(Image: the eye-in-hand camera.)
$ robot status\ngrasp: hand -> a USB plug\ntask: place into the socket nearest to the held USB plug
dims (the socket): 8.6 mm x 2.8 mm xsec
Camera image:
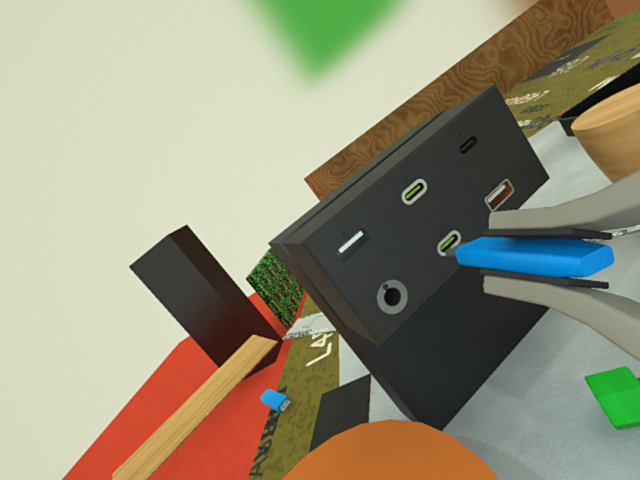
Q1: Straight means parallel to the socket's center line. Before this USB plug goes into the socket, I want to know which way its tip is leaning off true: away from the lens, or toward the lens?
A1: Away from the lens
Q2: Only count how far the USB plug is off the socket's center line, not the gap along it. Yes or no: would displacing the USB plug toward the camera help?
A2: No
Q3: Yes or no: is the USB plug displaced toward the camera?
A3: Yes
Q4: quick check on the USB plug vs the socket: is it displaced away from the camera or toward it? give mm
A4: toward the camera, 3.1 mm
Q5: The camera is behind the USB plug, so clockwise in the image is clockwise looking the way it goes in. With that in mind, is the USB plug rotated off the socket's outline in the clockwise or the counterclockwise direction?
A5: It's rotated off in the clockwise direction.
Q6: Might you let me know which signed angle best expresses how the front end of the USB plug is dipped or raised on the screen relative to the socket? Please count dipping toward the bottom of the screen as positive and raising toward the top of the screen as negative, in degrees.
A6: -2.2°
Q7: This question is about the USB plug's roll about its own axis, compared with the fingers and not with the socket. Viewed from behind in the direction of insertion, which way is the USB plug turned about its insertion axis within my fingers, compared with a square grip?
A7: Anticlockwise
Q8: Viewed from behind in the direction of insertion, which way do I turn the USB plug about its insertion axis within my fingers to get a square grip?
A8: Clockwise
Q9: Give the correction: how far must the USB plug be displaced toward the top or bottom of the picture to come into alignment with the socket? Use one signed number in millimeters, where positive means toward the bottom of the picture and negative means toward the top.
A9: -2.1 mm
